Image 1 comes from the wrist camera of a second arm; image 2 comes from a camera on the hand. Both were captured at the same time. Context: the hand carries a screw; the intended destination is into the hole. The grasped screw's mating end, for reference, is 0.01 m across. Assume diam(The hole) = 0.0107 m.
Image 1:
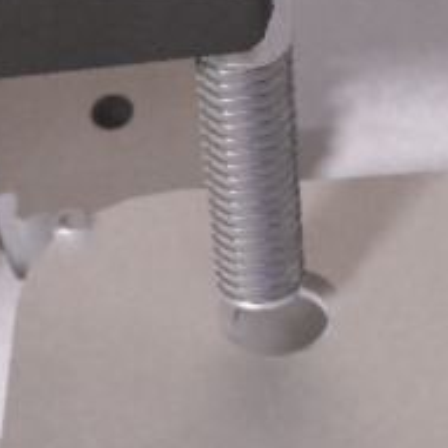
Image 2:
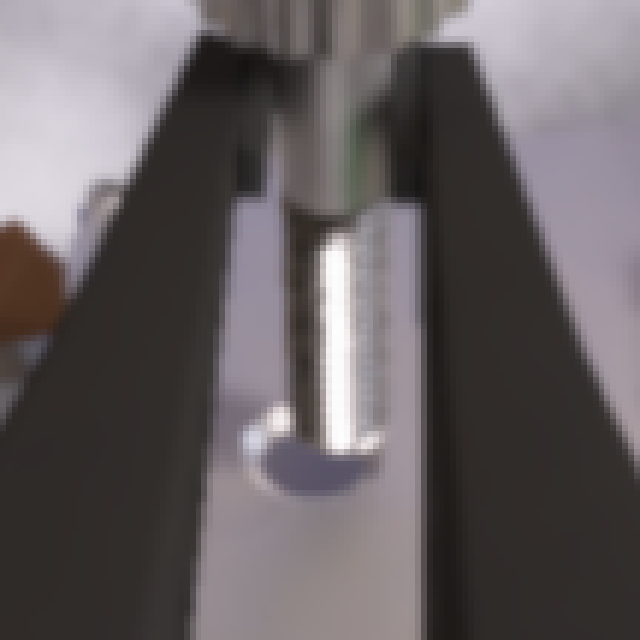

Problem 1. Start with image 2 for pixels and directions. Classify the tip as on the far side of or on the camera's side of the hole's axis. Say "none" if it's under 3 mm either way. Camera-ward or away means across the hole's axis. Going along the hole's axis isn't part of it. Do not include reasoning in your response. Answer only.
none

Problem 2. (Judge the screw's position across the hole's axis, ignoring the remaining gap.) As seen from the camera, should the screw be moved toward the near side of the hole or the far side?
far

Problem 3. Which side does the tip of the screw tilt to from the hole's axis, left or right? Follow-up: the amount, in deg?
3° right

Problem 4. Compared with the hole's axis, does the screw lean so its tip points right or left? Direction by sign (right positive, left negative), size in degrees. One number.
3
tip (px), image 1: (260, 282)
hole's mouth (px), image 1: (280, 310)
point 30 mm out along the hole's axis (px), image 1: (263, 93)
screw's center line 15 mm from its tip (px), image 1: (252, 169)
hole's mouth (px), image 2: (312, 452)
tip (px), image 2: (338, 420)
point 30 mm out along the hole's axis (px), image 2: (322, 229)
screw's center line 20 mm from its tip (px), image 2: (336, 270)
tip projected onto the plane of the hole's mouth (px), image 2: (336, 463)
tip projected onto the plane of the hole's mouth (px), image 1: (264, 324)

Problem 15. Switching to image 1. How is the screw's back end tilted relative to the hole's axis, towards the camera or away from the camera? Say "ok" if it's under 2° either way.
away

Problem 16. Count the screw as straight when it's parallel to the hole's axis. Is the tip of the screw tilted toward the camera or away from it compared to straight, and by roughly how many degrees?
Toward the camera, 3°
